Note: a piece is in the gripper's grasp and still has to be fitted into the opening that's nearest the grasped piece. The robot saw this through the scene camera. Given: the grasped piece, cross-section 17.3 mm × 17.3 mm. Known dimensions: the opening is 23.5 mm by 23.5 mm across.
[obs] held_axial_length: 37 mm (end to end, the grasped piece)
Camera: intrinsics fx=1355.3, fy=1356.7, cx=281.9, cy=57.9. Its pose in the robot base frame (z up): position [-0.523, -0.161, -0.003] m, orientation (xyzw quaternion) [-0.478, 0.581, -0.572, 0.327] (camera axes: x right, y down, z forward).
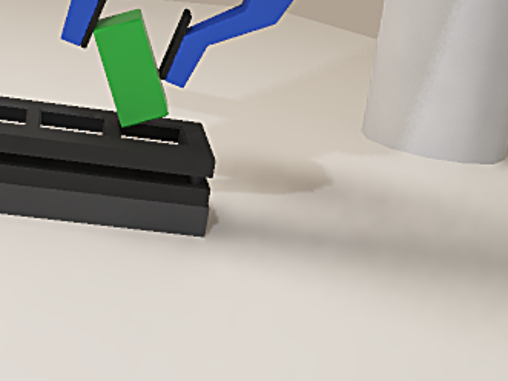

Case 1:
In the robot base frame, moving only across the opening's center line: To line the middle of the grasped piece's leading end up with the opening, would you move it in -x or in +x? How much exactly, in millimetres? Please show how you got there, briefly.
Move right ≈ 3.3 mm, along [-0.27, -0.96, -0.01]
Move away from the camera ≈ 7.6 mm, along [0.96, -0.27, 0.07]
x: 3.3 × -0.27 + 7.6 × 0.96 = 6.4 mm
Answer: +x, 6.4 mm
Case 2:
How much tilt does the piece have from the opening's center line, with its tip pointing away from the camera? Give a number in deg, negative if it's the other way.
+3
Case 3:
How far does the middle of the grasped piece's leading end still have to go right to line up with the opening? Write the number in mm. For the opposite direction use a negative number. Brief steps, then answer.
Tip at [145, 115], opening at [151, 131]
Gap along the axis ≈ 7.6 mm
Pushed straight in, it lands at [142, 135]
Its miss has a component of 9.0 px left
Scale that way ≈ 2.75 px/mm
Offset = 9.0 / 2.75 = 3.3 mm
Answer: +3.3
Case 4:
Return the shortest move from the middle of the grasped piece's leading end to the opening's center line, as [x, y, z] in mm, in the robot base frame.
[6.4, -5.2, 0.5]
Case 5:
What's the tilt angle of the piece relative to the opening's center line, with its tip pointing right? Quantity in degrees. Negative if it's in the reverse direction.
+25
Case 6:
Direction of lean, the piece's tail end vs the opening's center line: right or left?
Left
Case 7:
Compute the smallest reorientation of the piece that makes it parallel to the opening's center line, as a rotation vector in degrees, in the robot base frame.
[25, -4, 2]
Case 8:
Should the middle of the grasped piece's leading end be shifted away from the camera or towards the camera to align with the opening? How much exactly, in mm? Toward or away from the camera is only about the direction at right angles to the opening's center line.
Away, 7.6 mm
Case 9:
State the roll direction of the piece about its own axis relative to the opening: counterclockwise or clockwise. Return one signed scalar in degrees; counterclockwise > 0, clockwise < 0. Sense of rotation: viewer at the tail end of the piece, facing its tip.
-3
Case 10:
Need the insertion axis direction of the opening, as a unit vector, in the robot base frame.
[0.07, -0.01, -1.00]
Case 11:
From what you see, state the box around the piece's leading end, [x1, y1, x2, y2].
[124, 103, 167, 127]
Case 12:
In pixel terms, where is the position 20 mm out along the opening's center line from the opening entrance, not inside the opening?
[160, 79]
